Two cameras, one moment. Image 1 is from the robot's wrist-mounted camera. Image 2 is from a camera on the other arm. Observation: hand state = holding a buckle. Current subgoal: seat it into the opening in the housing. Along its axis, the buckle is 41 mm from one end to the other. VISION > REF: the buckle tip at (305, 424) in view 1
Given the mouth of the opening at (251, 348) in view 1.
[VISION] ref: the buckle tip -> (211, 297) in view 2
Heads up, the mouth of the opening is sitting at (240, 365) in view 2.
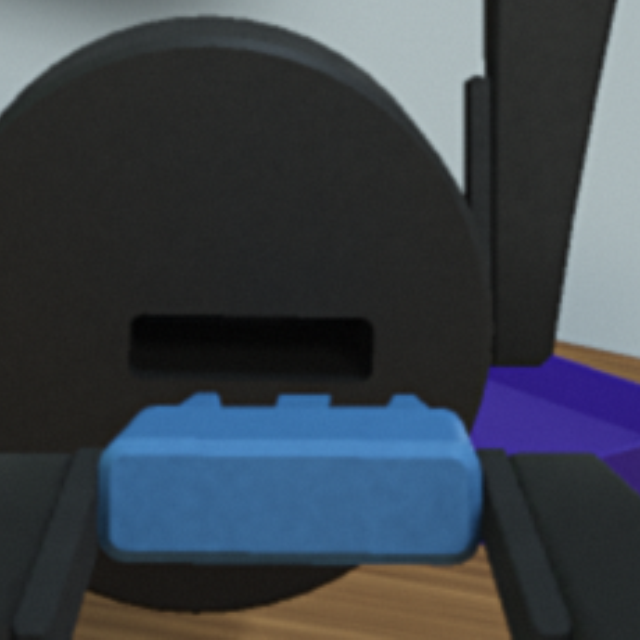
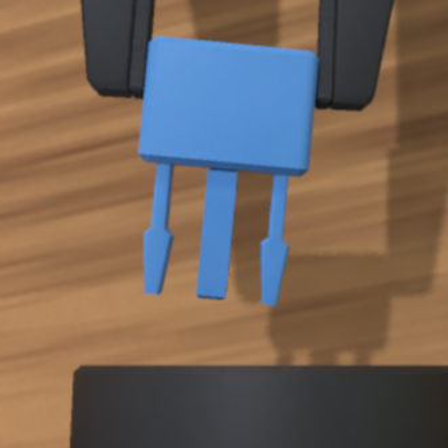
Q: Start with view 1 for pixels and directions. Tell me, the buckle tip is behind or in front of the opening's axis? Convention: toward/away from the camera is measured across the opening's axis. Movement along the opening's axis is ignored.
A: behind
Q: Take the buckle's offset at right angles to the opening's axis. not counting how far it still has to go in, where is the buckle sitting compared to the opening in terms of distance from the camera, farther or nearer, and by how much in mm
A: farther, 4.7 mm
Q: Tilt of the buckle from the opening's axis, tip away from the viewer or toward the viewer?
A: away
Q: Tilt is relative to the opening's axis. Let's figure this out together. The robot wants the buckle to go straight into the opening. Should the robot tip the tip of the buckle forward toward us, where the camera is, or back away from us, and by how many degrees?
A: Forward toward us, 12 degrees.
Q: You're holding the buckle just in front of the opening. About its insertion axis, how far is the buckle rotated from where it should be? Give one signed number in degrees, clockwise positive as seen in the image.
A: -2°
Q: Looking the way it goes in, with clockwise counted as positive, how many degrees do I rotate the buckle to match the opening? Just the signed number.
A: +2
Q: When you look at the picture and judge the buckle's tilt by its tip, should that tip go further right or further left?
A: The tip should go further left.
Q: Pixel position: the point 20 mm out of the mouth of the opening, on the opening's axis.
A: (257, 413)
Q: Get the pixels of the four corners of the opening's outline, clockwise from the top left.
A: (129, 313), (374, 317), (372, 383), (127, 379)
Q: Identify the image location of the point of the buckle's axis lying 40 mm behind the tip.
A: (288, 502)
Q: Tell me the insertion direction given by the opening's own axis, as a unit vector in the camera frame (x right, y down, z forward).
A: [-0.04, -0.02, 1.00]
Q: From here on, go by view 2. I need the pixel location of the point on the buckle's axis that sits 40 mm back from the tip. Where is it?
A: (234, 51)
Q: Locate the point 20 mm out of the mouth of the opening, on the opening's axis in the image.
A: (241, 237)
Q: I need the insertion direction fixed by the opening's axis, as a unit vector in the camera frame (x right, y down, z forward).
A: [0.00, 0.98, -0.21]
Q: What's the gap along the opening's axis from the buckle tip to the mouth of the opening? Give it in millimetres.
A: 10.8 mm
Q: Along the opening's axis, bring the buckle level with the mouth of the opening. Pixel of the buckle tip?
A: (210, 365)
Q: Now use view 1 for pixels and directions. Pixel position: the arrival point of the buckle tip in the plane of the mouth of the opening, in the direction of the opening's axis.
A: (299, 388)
